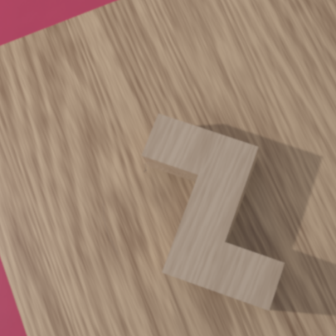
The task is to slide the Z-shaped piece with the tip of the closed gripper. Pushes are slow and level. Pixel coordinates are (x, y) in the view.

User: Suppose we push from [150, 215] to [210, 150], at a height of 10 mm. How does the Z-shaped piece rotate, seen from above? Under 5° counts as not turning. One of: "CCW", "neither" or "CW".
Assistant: CW
